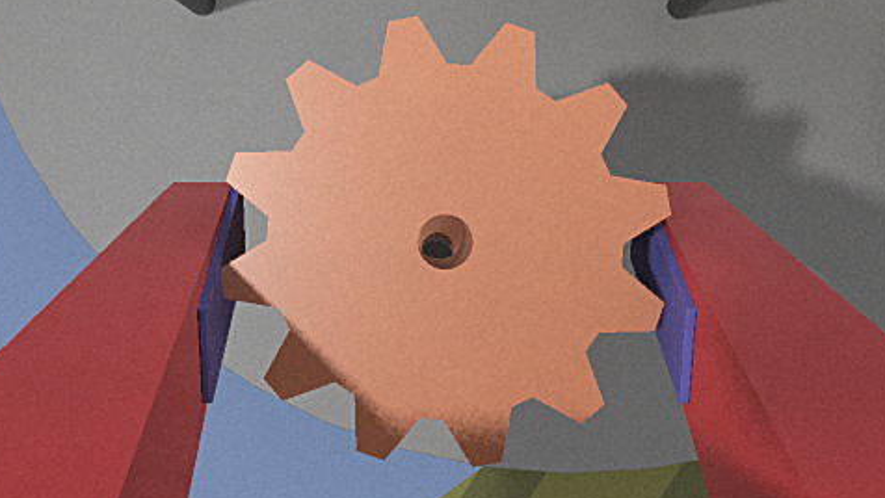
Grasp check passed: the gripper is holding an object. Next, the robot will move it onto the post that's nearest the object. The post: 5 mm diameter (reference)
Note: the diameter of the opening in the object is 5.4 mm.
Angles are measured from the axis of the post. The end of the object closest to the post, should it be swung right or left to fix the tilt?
It should be swung right.

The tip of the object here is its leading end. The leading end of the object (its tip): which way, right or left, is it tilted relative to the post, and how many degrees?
Left, 2°

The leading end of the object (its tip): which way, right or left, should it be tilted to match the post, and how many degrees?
Right, 2°

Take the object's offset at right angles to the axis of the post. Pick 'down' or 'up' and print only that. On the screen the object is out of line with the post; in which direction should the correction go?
down

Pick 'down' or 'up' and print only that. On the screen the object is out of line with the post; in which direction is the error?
up

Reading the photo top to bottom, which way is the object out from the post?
Toward the top
